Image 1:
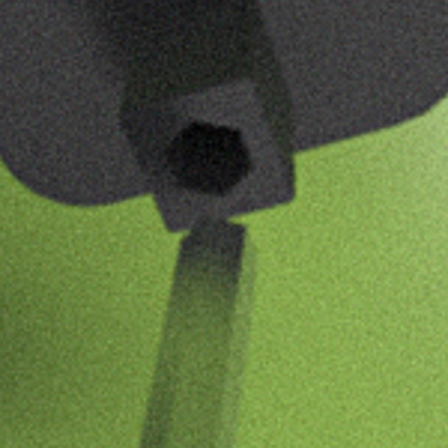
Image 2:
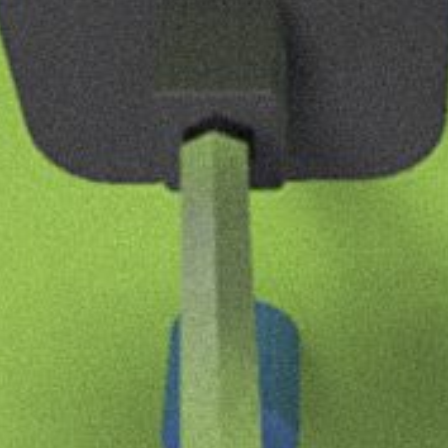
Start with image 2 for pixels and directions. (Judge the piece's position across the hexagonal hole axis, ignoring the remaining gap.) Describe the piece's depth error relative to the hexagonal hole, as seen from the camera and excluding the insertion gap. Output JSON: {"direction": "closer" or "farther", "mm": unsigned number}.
{"direction": "closer", "mm": 5.6}
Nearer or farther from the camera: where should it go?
farther
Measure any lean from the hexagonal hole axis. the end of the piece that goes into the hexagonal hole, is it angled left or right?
left
